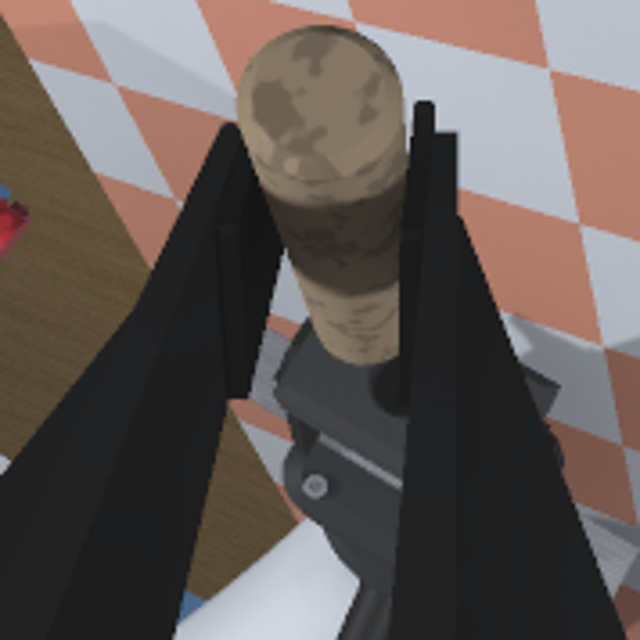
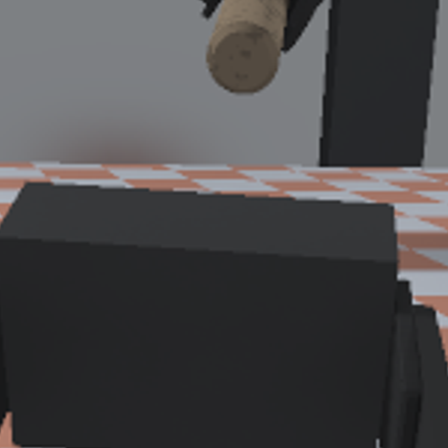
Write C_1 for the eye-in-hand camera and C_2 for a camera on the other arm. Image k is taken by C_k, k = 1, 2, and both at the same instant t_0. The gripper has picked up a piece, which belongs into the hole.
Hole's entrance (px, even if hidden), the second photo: [191, 290]

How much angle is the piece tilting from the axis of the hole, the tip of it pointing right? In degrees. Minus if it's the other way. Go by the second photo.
0.0

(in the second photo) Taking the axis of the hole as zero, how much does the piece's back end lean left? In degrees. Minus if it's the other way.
0.0
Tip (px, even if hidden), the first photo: [366, 316]

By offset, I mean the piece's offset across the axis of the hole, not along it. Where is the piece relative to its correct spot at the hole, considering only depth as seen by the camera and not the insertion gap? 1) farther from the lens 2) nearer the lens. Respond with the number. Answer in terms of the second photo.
2
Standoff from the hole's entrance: 65.3 mm
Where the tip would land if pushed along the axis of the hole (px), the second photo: [200, 233]
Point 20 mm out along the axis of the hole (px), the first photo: [403, 349]
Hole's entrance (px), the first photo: [406, 378]
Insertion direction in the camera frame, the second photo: [-0.05, 0.55, -0.83]
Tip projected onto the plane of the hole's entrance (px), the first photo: [388, 419]
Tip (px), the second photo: [242, 60]
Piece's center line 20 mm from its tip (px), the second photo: [250, 27]
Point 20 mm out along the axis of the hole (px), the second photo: [208, 218]
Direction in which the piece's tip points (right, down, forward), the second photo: [-0.05, 0.55, -0.83]

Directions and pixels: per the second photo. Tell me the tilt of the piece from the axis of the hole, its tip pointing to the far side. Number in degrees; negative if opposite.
0.0
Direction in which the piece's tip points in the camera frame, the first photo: [0.00, 0.28, 0.96]
